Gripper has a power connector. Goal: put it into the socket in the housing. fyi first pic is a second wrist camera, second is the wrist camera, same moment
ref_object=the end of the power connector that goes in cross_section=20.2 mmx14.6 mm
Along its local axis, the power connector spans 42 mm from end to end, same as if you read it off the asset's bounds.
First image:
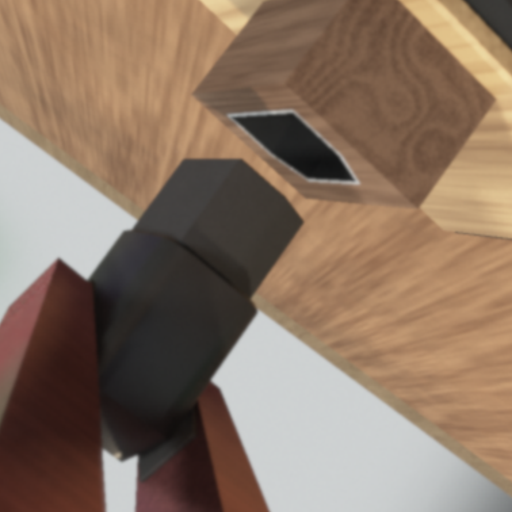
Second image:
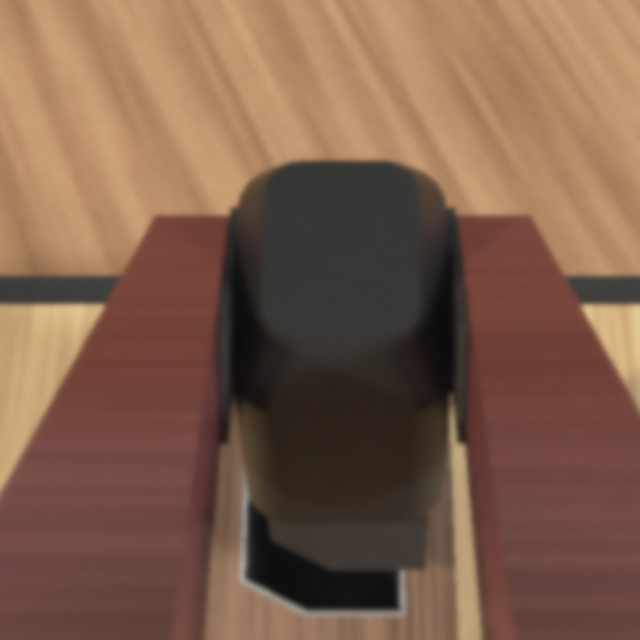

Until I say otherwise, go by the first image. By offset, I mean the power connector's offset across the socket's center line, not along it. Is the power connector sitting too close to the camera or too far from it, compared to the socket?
Too close
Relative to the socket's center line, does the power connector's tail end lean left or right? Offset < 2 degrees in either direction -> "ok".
ok
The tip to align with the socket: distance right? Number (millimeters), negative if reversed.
2
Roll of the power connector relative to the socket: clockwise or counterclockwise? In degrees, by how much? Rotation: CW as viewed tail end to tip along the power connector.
0 degrees
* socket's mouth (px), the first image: (296, 147)
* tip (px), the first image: (246, 188)
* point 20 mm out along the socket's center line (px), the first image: (216, 254)
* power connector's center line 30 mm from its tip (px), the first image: (126, 356)
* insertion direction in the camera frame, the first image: [0.60, -0.78, 0.16]
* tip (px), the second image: (347, 470)
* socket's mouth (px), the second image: (322, 509)
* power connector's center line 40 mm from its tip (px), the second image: (341, 259)
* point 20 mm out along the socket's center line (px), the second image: (321, 419)
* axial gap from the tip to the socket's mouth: 10 mm
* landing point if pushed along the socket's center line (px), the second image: (347, 512)
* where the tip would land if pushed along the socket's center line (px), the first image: (285, 137)
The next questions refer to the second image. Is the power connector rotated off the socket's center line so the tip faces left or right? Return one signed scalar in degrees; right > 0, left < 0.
1
